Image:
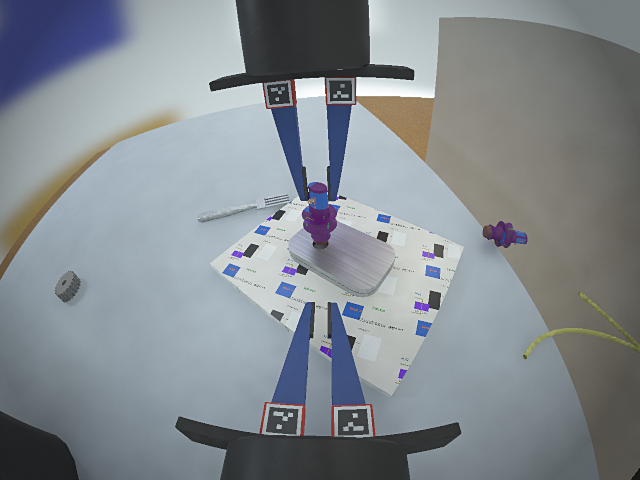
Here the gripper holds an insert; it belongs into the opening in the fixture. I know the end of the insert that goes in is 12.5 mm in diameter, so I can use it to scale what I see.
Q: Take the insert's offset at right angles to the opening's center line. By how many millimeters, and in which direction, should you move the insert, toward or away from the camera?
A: 1.9 mm toward the camera
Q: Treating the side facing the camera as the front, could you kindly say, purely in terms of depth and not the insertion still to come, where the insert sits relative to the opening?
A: Behind it
